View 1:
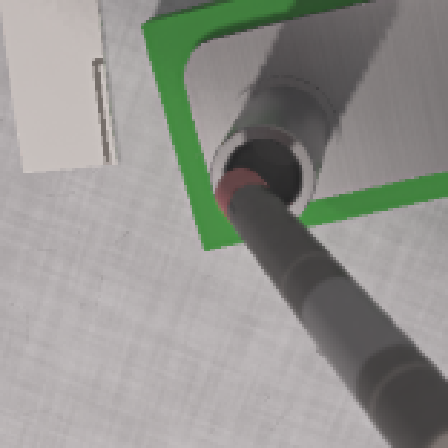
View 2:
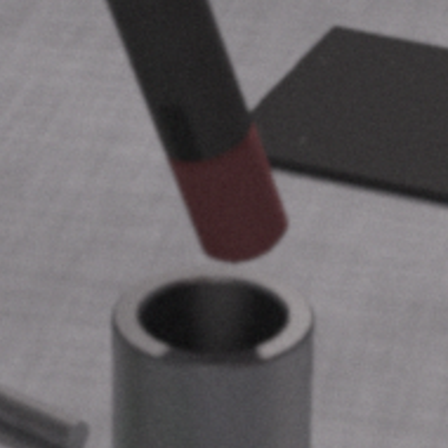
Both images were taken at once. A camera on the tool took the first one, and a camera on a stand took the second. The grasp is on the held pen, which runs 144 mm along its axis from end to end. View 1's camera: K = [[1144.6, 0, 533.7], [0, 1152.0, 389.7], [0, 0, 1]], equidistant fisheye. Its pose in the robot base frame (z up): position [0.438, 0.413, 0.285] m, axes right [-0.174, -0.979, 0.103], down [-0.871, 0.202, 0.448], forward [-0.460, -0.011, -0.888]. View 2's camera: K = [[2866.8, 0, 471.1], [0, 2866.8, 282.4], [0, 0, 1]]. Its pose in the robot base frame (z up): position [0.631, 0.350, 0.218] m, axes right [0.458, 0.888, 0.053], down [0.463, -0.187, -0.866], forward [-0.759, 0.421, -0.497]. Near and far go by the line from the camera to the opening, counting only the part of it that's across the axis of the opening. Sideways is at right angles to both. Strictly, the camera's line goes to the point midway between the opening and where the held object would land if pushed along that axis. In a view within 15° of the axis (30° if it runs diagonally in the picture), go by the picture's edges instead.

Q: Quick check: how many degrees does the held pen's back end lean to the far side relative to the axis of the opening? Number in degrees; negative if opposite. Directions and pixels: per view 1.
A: -11
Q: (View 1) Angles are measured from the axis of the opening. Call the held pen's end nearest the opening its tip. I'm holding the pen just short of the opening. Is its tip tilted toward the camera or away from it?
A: Away from the camera.
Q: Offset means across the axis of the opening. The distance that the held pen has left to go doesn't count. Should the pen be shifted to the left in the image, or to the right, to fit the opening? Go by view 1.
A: It should be shifted to the right.
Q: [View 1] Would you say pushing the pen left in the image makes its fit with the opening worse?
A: Yes
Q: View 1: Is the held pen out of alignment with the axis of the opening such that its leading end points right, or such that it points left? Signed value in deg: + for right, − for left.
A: -16
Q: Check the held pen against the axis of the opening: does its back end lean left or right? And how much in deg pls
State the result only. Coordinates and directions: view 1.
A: right, 16°
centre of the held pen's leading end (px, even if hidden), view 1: [239, 191]
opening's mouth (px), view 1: [262, 178]
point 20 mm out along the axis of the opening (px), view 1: [250, 207]
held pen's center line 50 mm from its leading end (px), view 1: [296, 263]
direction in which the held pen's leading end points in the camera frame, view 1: [-0.42, -0.38, 0.83]
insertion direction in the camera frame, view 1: [-0.10, -0.45, 0.89]
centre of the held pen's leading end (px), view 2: [247, 240]
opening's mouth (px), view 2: [213, 314]
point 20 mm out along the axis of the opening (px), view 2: [214, 152]
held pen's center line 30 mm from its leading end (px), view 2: [161, 12]
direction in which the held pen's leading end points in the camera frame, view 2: [0.25, 0.77, 0.59]
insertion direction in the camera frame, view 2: [-0.05, 0.87, 0.50]
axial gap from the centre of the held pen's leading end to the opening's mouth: 8.8 mm
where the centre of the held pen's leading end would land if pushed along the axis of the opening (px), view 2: [246, 310]
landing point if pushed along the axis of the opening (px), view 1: [244, 179]
